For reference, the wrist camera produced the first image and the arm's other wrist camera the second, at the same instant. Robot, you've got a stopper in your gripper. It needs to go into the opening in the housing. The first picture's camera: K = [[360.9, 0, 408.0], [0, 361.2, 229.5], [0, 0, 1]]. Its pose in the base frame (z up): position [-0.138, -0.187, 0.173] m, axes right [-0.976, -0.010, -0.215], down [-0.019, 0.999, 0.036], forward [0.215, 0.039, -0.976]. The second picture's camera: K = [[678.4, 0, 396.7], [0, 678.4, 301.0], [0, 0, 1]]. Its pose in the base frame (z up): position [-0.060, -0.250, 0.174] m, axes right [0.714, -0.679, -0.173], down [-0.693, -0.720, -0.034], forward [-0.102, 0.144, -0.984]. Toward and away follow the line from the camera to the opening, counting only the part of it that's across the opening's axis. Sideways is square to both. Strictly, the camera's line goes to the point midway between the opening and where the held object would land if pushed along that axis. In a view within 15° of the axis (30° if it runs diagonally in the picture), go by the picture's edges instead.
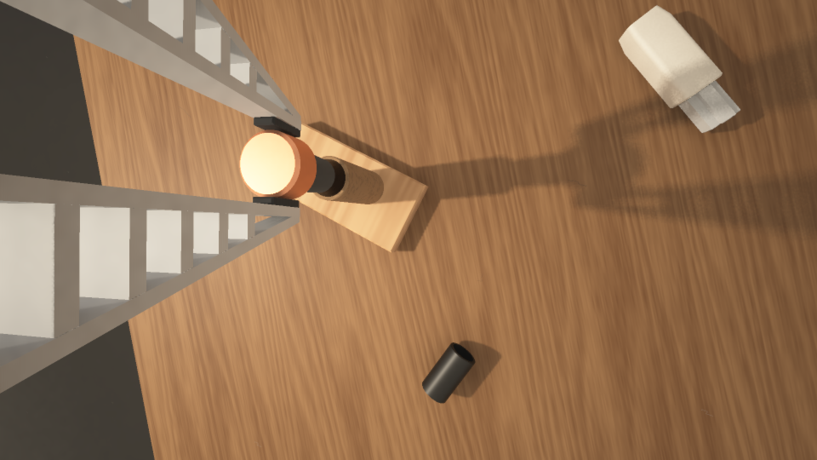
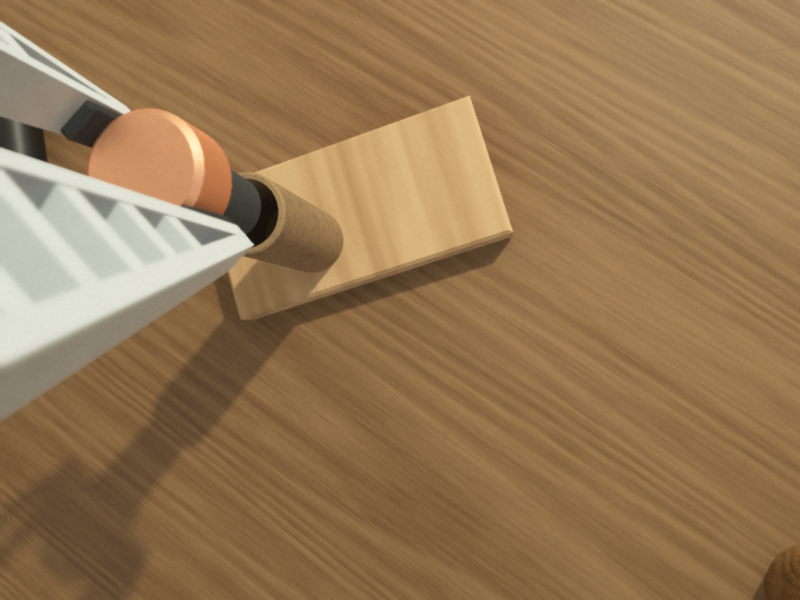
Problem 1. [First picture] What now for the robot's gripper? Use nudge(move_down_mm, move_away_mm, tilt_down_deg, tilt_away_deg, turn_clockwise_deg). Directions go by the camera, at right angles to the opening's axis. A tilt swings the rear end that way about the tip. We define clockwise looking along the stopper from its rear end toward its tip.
nudge(0.1, -0.1, 0, 0, 0)
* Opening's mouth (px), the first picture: [327, 178]
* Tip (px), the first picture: [319, 175]
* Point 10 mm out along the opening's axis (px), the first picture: [314, 174]
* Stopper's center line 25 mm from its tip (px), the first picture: [277, 165]
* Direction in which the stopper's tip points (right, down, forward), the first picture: [0.21, -0.04, 0.98]
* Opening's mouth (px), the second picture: [244, 213]
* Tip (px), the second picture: [230, 207]
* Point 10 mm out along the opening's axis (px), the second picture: [222, 204]
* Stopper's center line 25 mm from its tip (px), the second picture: [157, 177]
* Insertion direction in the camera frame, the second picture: [0.17, 0.03, 0.98]
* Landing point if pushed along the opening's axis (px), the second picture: [245, 213]
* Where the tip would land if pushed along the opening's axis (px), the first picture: [327, 177]

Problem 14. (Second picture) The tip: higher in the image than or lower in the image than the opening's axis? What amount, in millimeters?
0.0 mm
